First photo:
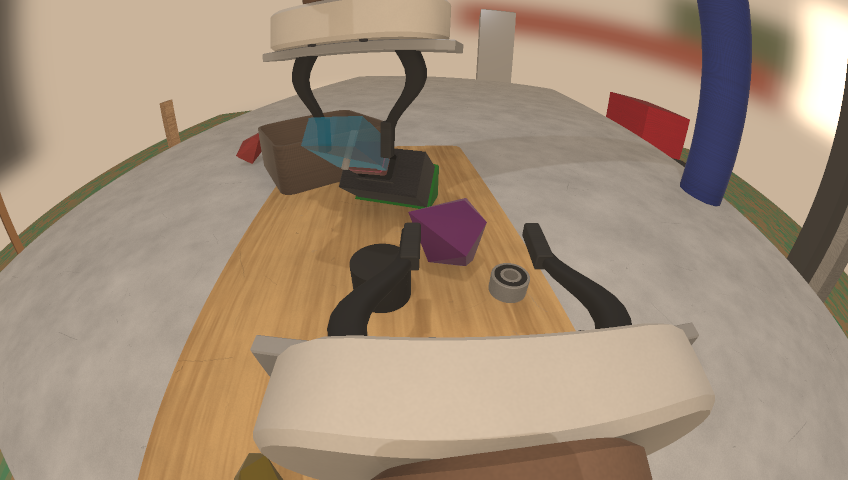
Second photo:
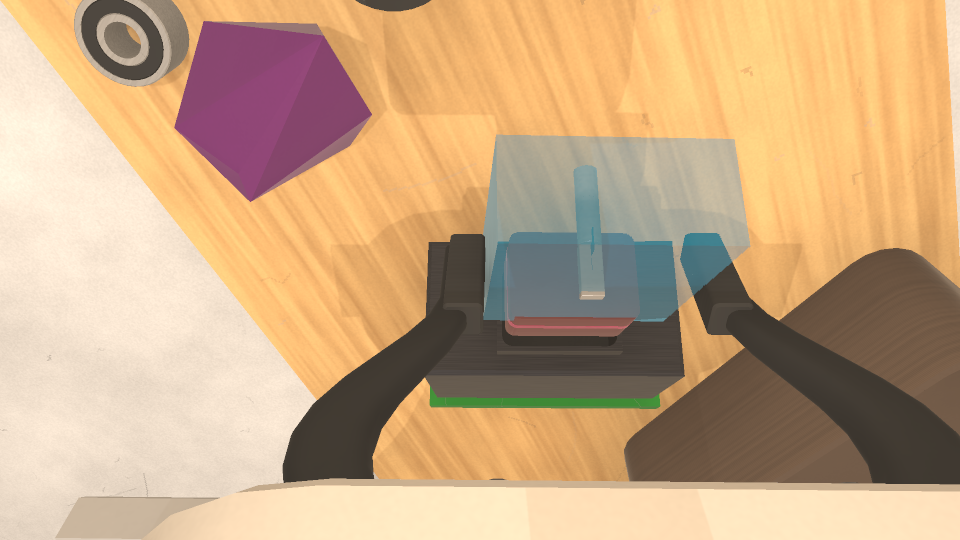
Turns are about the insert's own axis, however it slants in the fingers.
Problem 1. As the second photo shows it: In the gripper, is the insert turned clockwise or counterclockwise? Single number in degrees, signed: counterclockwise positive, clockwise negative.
1
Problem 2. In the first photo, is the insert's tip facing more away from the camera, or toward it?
Away
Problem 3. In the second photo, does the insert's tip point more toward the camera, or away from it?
Away
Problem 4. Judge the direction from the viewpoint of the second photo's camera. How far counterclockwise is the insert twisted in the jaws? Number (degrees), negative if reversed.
1
